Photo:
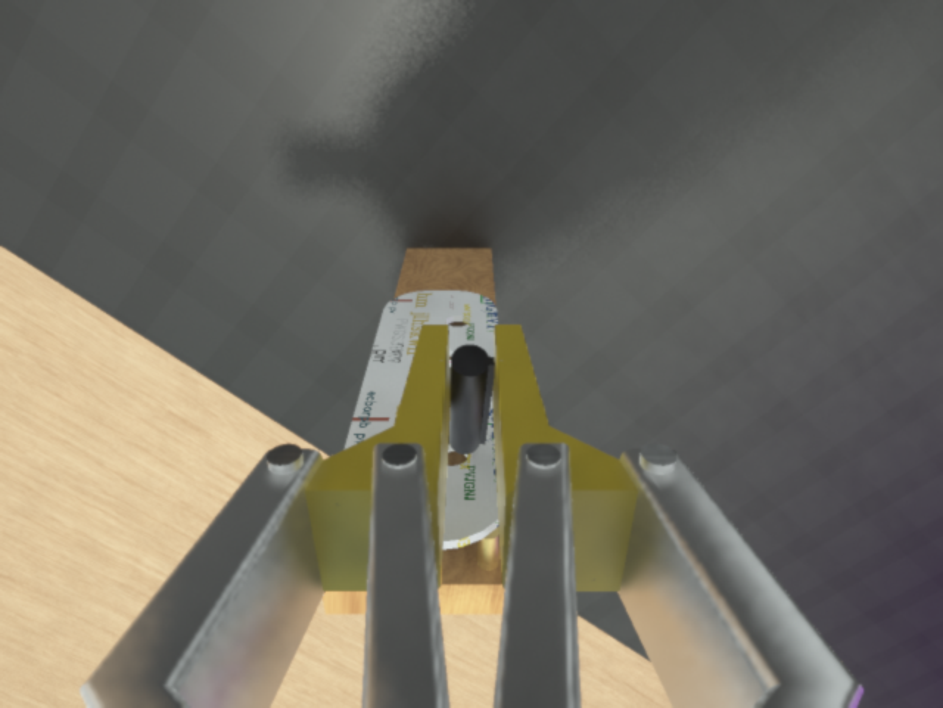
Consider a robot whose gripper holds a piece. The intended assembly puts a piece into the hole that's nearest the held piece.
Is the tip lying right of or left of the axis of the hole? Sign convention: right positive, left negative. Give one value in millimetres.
3
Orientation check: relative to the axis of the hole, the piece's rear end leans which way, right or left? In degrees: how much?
2 degrees right
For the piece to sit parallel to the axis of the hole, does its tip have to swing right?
Yes
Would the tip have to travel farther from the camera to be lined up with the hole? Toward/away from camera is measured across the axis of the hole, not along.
Yes
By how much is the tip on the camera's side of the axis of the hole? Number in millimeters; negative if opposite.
4
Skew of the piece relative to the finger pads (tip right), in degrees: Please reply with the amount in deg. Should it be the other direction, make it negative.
-2
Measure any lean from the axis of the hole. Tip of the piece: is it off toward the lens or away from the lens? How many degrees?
Away from the lens, 25°
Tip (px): (464, 440)
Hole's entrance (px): (452, 454)
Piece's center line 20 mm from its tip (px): (467, 397)
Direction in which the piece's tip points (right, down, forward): [-0.04, 0.56, 0.83]
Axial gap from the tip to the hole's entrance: 8 mm
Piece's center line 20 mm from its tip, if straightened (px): (464, 367)
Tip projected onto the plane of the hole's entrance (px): (464, 465)
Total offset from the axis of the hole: 5 mm
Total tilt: 26 degrees
